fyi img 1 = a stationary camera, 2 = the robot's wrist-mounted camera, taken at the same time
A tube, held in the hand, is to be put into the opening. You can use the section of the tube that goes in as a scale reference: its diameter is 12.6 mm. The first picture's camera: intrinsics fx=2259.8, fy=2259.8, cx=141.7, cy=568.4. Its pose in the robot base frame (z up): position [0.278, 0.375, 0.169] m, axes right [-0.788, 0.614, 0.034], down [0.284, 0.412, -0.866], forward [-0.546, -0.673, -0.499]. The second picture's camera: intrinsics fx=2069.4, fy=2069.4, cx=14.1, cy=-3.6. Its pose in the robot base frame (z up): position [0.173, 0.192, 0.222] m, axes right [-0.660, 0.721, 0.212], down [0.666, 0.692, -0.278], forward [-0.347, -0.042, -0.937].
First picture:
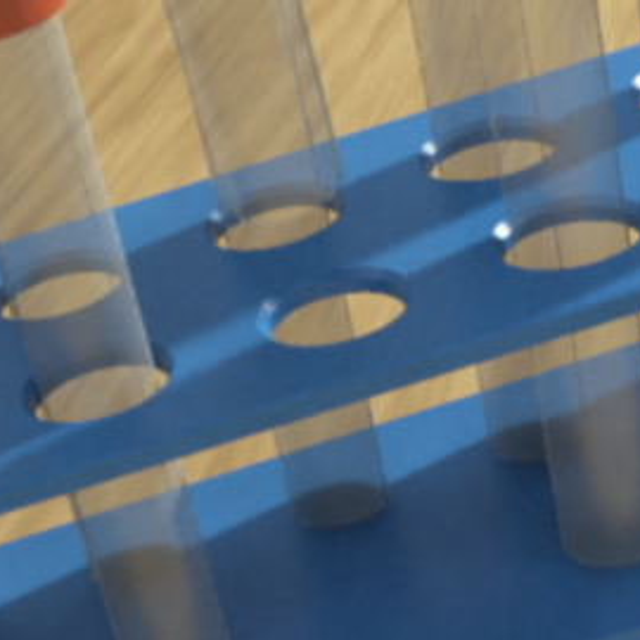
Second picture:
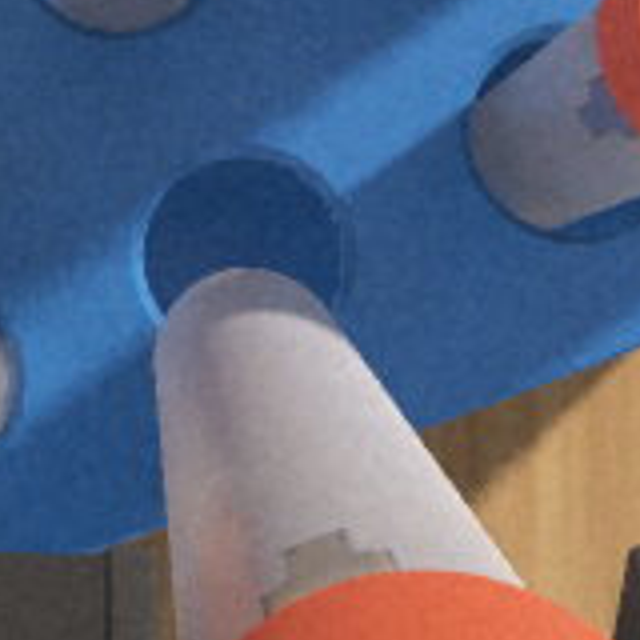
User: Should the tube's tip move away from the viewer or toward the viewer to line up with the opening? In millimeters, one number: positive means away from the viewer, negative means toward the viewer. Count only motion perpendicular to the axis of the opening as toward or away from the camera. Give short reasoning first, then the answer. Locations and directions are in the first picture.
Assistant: Tip at [284, 190], opening at [334, 305]
Gap along the axis ≈ 17.8 mm
Pushed straight in, it lands at [318, 343]
Its miss has a component of 33.7 px toward the viewer
Scale that way ≈ 4.3 px/mm
Offset = 33.7 / 4.3 = 7.8 mm
Answer: 7.8
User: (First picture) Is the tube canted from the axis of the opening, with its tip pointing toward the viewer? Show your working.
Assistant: If it were straight, the tube would be seen about 66° from end-on
It's seen about 56° from end-on
Its back end leans 66 - 56 = 10° toward the viewer, so its tip points away from the viewer
Answer: no
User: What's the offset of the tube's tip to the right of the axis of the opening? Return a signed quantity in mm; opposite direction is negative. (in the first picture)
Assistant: -2.5
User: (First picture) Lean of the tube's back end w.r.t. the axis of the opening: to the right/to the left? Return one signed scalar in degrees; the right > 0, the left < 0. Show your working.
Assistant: Tip at [284, 190]
10 mm back along its center line: [261, 108]
If it were straight, that would be at [263, 99]
The difference has a component of 3.9 px to the left
At about 10.2 px/mm, that's 3.9 / 10.2 = 0.4 mm
Its back end leans asin(0.4 / 10) = 2° that way, so its tip points to the right
Answer: -2
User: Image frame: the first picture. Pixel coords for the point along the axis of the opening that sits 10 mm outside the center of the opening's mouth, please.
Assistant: [315, 222]
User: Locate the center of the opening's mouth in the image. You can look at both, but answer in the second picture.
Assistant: [244, 254]
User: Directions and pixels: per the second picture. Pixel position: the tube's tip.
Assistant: [247, 359]
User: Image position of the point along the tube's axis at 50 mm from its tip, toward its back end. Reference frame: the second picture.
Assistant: [316, 545]
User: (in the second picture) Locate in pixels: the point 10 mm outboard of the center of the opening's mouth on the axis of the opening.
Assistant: [252, 245]
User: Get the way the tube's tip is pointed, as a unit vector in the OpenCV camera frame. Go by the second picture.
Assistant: [0.05, 0.02, 1.00]
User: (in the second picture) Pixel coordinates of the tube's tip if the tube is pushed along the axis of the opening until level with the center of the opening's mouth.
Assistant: [232, 363]
